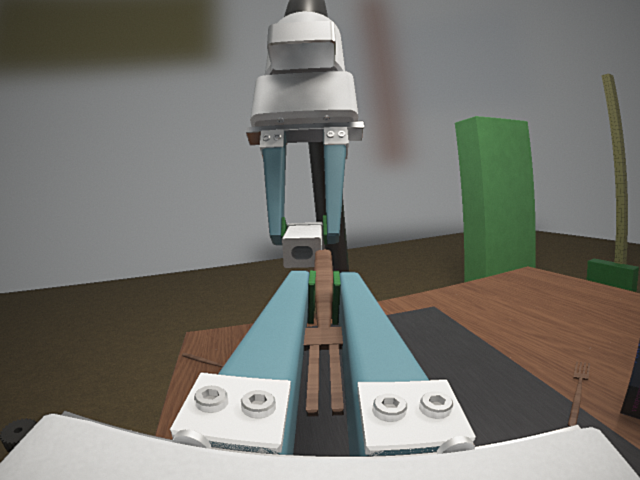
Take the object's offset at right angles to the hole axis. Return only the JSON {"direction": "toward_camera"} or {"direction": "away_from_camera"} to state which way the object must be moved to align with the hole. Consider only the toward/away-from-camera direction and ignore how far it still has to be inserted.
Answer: {"direction": "away_from_camera"}
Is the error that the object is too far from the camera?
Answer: No
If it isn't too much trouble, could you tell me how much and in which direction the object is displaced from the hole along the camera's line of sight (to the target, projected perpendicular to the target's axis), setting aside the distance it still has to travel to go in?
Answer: 1.9 mm toward the camera
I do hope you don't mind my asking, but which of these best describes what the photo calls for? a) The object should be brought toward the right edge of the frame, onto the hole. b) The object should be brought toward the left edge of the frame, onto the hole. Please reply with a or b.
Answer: b
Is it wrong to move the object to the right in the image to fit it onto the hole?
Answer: Yes
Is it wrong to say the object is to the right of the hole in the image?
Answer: No
